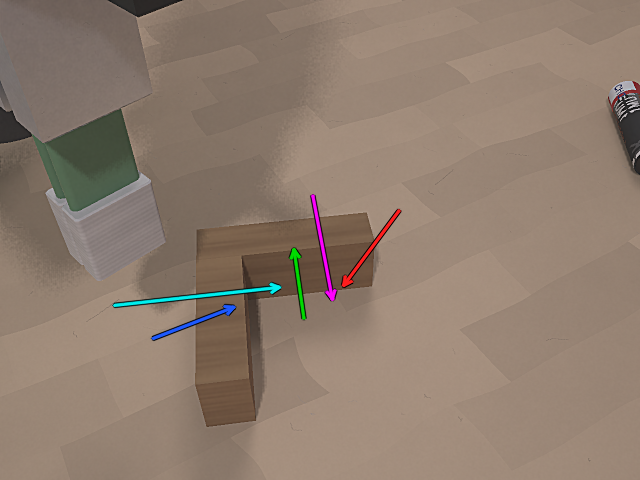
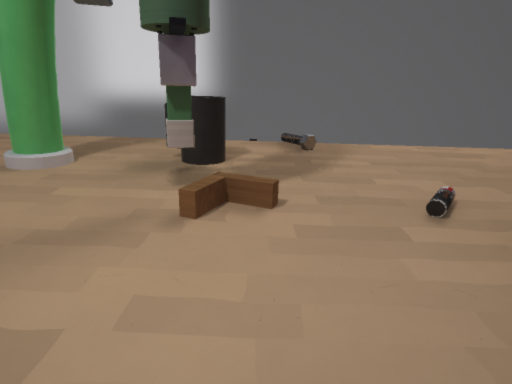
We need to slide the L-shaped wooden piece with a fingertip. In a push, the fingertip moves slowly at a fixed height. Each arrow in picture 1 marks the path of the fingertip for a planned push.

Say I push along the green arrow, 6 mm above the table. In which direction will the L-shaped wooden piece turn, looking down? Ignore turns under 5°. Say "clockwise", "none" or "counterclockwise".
counterclockwise
